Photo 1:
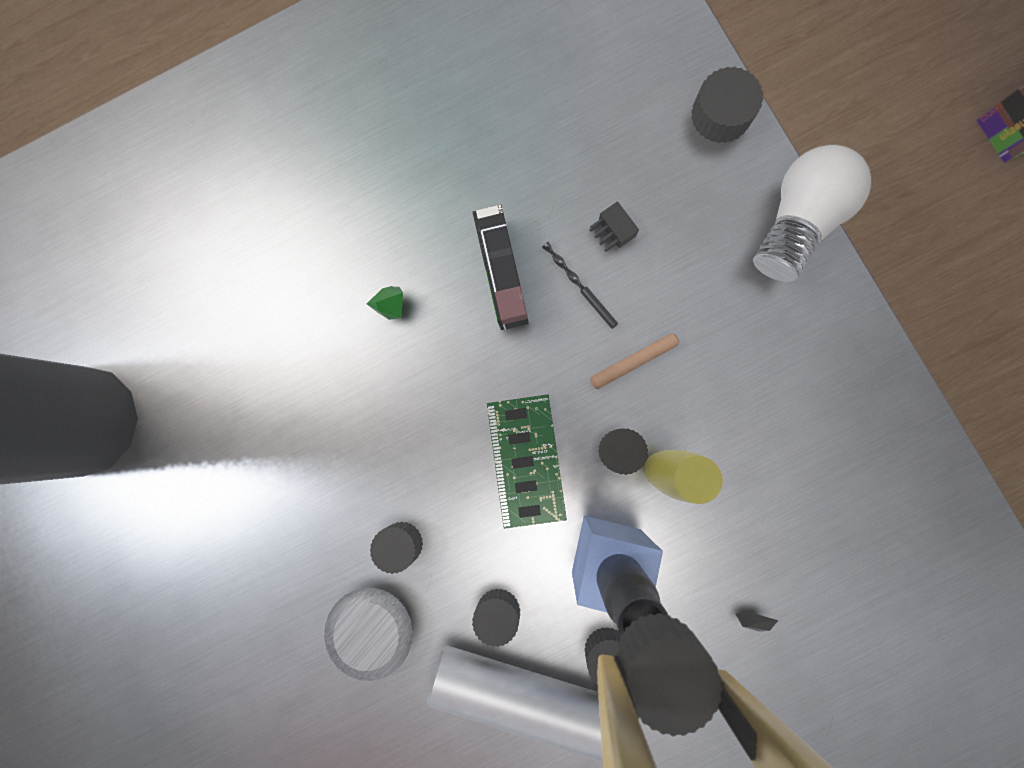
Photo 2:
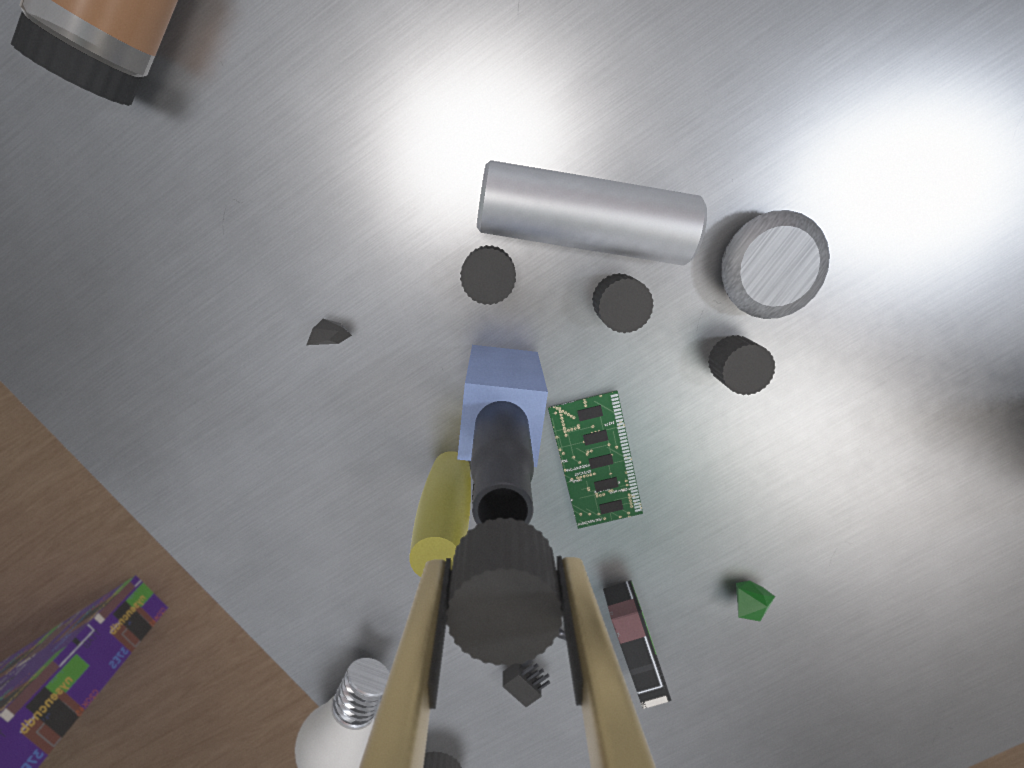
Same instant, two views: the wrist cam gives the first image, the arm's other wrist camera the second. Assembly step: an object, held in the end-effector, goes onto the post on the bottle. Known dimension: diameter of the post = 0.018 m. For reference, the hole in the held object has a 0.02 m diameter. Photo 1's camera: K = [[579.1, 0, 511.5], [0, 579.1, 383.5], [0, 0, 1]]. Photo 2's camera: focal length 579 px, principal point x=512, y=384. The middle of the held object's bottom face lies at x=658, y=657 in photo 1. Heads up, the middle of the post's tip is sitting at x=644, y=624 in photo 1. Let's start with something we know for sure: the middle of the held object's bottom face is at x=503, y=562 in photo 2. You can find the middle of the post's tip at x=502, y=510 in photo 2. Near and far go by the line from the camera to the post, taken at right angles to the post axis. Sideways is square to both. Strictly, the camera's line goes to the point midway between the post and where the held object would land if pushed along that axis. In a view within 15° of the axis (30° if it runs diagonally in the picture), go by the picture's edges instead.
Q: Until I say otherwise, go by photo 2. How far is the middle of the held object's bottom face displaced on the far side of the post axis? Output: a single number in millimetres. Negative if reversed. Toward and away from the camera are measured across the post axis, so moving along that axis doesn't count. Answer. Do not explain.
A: -1
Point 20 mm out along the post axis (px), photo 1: x=655, y=645
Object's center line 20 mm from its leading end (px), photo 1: x=673, y=685
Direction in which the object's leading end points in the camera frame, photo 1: [0.06, 0.09, 0.99]
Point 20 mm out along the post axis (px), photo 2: x=503, y=549
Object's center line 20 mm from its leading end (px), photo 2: x=504, y=617
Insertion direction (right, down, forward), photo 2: [-0.02, -0.30, 0.95]
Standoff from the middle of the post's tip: 27 mm
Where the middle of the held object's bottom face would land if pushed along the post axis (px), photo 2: x=503, y=507
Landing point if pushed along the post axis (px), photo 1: x=643, y=627
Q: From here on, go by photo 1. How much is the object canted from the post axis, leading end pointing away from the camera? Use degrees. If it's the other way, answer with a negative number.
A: 0
